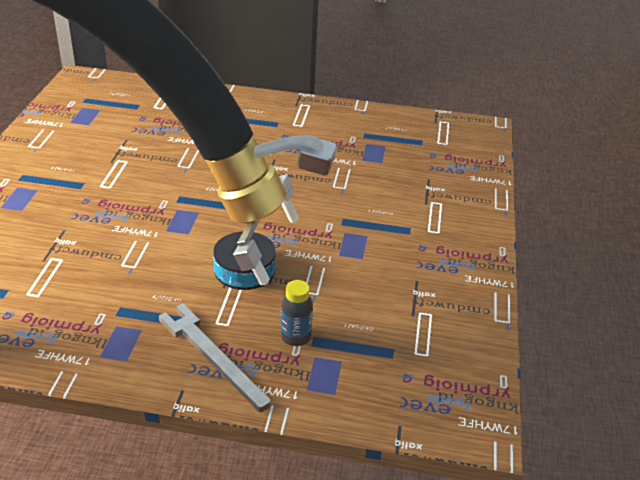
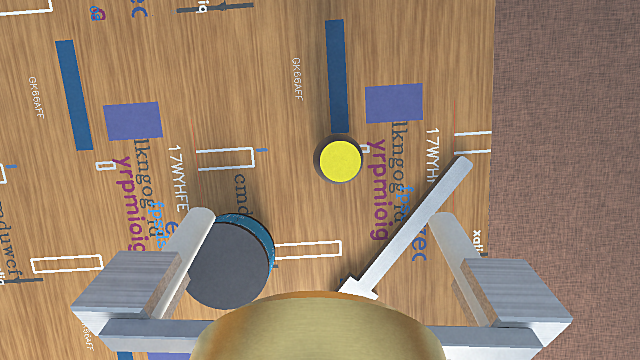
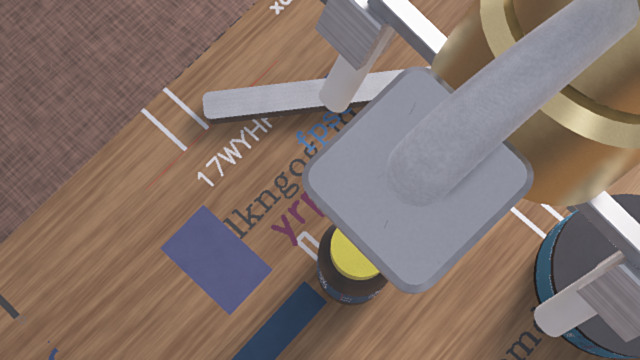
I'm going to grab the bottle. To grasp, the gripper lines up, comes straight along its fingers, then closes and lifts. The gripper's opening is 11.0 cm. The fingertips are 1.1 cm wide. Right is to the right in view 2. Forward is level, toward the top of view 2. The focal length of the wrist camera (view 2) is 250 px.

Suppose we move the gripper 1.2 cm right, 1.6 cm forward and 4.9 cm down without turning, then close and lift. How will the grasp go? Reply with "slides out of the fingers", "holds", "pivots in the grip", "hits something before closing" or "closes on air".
slides out of the fingers

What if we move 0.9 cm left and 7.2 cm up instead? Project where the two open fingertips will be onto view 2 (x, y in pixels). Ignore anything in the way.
(55, 293) and (513, 304)

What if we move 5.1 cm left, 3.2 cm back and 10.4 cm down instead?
(211, 215) and (326, 218)

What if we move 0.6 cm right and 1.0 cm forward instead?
(226, 194) and (439, 198)

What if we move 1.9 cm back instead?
(218, 248) and (424, 252)
